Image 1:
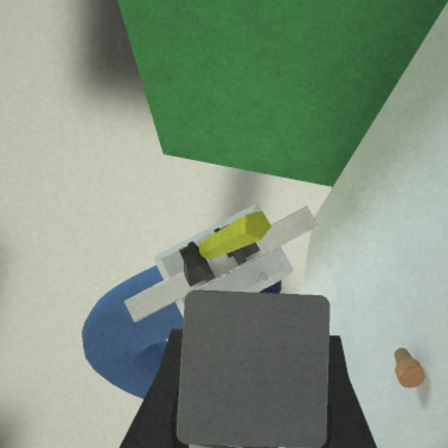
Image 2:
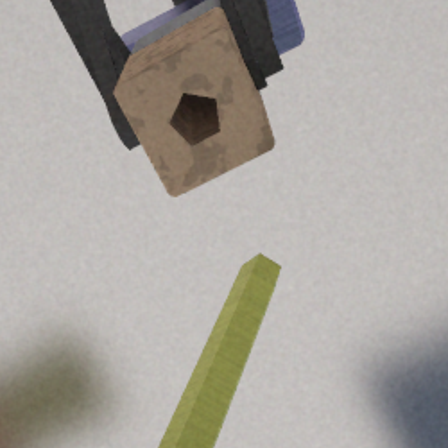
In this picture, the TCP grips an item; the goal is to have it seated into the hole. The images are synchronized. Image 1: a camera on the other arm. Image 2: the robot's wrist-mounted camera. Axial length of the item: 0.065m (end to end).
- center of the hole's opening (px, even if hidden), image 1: (255, 342)
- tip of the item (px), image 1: (257, 224)
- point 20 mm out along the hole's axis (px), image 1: (256, 337)
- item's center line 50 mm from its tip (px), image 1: (215, 245)
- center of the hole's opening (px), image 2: (196, 118)
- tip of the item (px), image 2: (262, 270)
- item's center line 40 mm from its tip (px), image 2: (207, 402)
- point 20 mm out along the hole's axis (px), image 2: (195, 151)
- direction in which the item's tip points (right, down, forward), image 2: [0.30, -0.65, 0.69]
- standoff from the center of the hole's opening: 3.9 mm
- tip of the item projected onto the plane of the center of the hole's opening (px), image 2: (261, 262)
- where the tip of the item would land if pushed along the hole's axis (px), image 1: (257, 222)
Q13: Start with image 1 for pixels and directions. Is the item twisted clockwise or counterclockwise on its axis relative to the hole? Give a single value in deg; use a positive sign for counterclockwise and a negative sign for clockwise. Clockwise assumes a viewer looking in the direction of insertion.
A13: -19
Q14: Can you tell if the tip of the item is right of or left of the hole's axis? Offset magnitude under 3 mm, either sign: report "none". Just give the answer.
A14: none
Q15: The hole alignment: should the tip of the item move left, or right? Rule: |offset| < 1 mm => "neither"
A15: neither
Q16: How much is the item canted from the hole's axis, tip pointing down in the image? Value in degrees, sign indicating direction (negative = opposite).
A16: 0
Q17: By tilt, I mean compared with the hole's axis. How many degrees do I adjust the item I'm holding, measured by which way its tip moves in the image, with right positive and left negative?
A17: -19°
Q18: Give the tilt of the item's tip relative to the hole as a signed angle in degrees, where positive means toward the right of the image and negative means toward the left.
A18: +19°
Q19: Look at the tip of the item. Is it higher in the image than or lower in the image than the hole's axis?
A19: higher
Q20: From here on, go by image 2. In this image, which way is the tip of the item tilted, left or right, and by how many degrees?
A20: Right, 18 degrees
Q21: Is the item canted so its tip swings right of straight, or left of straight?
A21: Right
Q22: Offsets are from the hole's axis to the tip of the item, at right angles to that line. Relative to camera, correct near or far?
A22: Near
